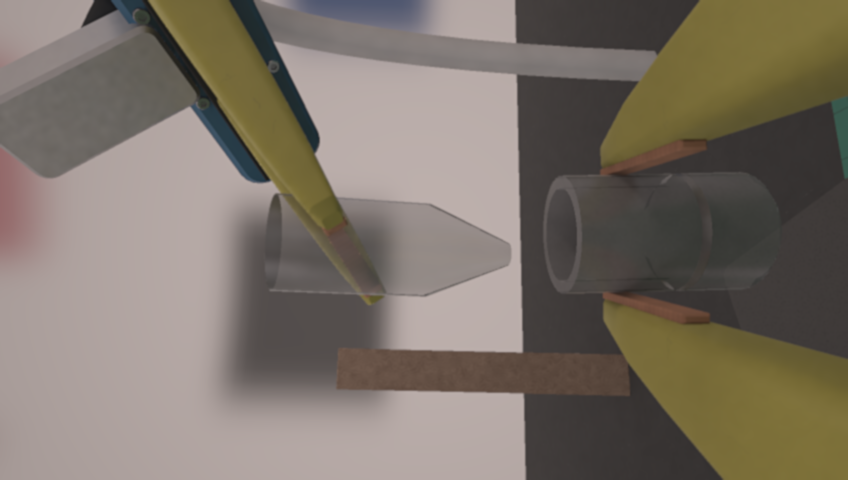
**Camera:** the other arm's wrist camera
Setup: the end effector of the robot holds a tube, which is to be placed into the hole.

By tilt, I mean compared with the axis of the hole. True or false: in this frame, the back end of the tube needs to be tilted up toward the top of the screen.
False
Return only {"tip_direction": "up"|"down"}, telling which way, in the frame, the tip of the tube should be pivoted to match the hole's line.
{"tip_direction": "up"}
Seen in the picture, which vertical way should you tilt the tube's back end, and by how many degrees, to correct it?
Down, 4°
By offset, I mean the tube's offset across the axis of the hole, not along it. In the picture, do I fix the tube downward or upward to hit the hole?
Fix it upward in the picture.
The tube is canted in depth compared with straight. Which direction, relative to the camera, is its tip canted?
Away from the camera
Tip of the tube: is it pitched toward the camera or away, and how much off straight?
Away, 7°
